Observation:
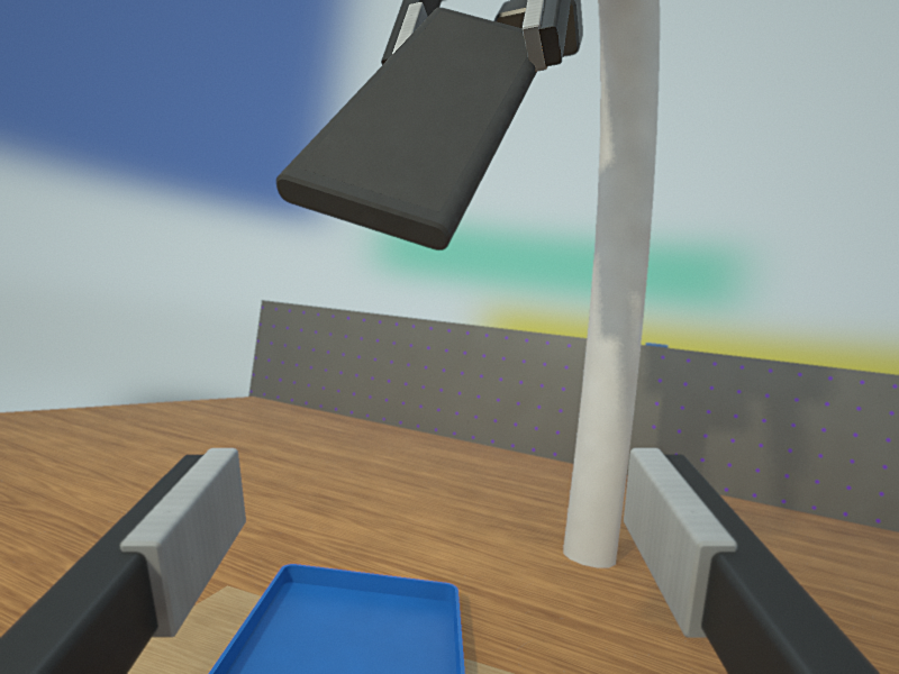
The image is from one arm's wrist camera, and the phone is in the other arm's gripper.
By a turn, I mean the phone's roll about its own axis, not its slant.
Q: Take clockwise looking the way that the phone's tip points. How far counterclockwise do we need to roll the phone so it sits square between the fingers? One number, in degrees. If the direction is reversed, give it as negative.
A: -23

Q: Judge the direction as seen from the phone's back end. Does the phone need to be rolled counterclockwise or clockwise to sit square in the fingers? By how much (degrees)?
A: clockwise, 23°

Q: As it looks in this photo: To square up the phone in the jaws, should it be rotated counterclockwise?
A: yes

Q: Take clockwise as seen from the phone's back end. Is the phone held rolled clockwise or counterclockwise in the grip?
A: counterclockwise
